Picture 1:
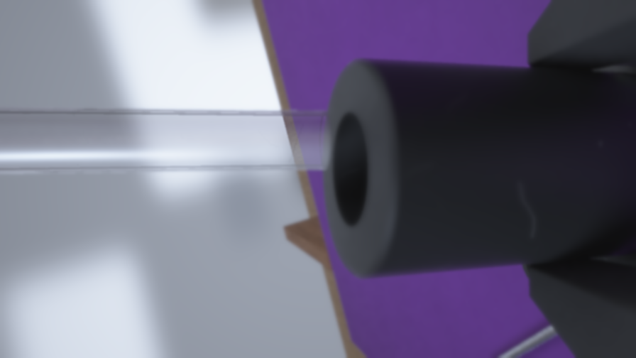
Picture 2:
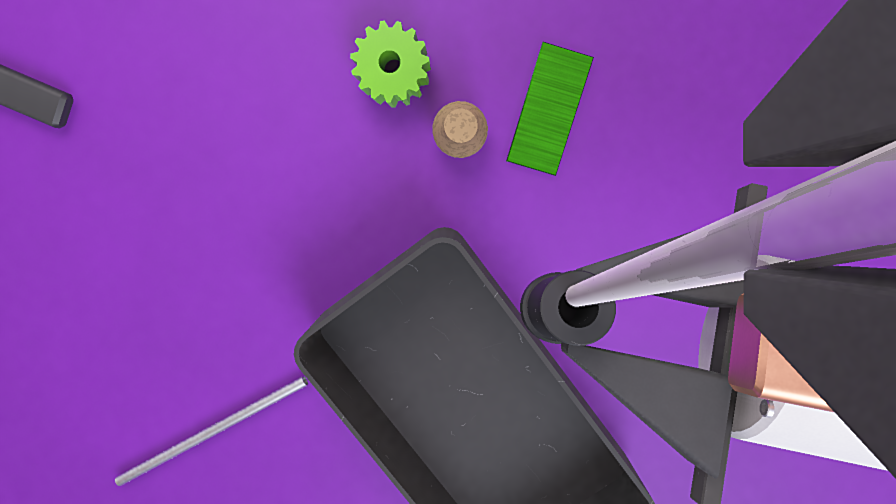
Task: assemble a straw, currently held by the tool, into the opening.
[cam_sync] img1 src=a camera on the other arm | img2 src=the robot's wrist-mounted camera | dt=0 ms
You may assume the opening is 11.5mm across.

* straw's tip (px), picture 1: x=324, y=140
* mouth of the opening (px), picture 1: x=348, y=169
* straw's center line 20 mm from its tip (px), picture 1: x=116, y=140
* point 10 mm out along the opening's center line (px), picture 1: x=247, y=171
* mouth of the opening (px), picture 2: x=578, y=307
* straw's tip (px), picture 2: x=576, y=295
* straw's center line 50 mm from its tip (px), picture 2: x=613, y=284
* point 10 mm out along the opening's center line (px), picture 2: x=586, y=307
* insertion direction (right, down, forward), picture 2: [0.02, 0.10, 0.99]
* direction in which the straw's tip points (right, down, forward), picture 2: [0.09, 0.12, 0.99]
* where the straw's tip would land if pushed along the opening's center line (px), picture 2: x=575, y=295
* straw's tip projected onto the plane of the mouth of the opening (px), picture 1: x=343, y=140
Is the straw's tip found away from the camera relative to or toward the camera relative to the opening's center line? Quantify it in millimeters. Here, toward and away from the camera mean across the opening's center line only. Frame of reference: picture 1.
away, 1.7 mm
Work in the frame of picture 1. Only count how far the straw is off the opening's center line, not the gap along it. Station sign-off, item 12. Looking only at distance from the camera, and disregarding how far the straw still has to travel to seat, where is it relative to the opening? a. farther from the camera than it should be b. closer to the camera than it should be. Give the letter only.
a
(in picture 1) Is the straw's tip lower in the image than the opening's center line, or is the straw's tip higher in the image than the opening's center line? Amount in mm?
higher, 3.0 mm
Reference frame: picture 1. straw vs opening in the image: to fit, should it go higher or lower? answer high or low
low
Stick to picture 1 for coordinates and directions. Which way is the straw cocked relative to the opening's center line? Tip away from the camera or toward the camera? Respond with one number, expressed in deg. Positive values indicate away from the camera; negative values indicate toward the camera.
-4.0
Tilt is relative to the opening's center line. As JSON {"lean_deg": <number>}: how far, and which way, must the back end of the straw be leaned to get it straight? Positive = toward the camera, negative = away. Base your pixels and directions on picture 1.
{"lean_deg": 4.0}
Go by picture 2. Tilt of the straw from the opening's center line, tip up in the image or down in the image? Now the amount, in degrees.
down, 1.1°
